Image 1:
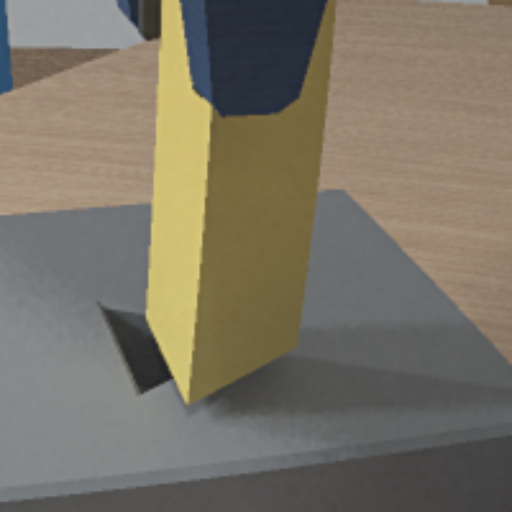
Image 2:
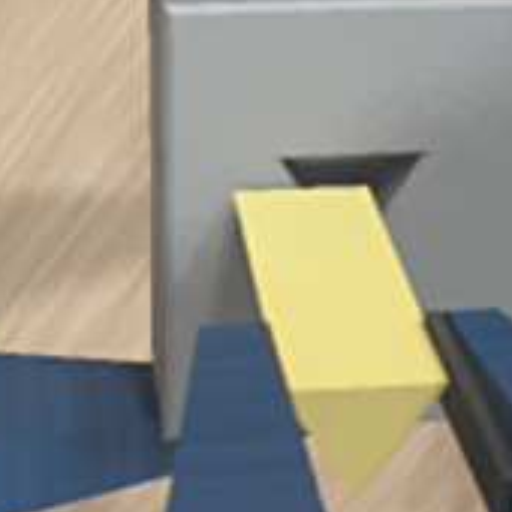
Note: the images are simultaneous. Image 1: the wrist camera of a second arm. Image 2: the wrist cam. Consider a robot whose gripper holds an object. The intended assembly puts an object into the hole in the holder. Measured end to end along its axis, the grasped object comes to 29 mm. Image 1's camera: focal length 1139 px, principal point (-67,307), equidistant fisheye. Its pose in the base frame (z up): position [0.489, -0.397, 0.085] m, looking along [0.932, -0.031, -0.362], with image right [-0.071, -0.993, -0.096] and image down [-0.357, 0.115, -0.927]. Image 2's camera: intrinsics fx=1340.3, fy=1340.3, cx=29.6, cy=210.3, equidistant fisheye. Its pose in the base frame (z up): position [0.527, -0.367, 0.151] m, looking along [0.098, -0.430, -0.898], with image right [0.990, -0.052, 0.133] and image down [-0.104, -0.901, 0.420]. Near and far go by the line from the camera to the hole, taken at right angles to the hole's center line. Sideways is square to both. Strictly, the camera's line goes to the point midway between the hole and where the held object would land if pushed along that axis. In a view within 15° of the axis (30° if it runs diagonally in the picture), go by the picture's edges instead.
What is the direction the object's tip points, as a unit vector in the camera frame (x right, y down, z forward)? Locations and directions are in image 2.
[0.02, -0.47, 0.88]
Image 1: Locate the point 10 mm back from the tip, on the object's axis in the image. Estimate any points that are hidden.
(222,229)
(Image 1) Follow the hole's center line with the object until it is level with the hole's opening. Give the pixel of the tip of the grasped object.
(209,369)
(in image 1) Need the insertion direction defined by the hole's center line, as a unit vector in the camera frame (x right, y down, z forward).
[0.06, 0.88, 0.48]
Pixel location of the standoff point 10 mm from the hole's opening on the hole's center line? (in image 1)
(174,217)
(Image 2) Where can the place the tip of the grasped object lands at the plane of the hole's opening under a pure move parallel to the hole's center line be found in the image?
(297,217)
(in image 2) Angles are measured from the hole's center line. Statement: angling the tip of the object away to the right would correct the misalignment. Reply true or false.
false
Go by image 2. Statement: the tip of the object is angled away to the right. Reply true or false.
true
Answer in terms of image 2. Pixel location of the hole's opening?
(351,197)
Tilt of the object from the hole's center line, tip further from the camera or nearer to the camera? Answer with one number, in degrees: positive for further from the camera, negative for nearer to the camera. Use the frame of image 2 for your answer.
-0.3
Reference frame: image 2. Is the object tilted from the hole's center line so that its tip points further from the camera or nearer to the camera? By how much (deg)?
0.3° nearer
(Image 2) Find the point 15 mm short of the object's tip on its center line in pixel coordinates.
(328,316)
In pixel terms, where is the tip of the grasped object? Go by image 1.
(210,355)
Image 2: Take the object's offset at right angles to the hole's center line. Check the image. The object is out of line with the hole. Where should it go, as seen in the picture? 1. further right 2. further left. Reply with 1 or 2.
1
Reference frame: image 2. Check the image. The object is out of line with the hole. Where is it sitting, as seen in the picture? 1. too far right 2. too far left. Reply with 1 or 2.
2
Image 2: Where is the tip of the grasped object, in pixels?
(299,223)
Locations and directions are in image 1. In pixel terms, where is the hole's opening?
(169,338)
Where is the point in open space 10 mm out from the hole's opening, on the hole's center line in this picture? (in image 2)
(377,251)
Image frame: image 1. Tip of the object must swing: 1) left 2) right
2
